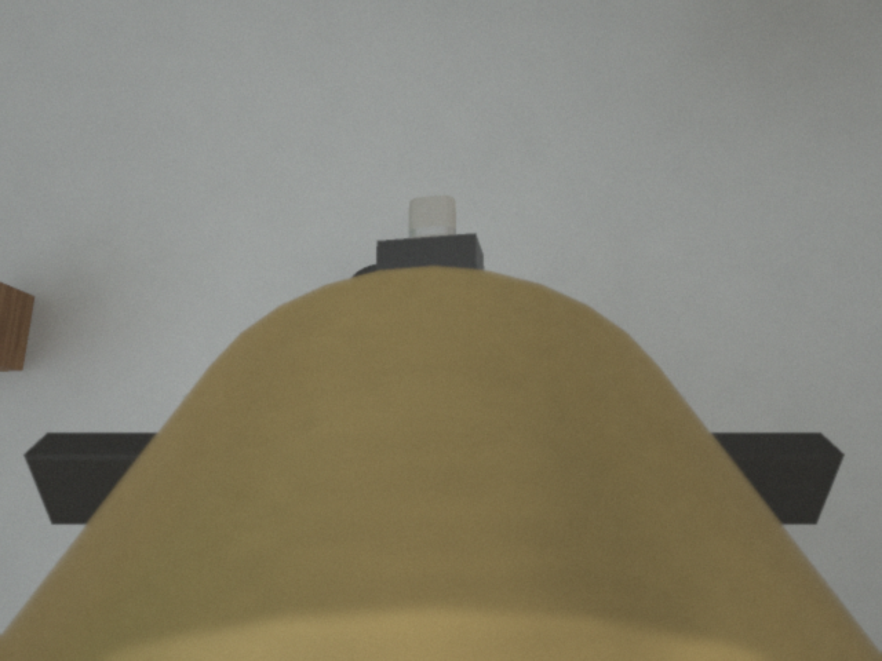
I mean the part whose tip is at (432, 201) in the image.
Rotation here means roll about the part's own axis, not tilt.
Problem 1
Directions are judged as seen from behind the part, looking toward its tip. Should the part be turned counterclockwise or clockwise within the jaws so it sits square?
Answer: Clockwise

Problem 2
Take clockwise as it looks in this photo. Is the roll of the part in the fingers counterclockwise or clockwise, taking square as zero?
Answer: Counterclockwise

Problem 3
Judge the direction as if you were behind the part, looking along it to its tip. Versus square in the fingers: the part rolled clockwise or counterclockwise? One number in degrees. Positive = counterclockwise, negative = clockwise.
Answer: 12
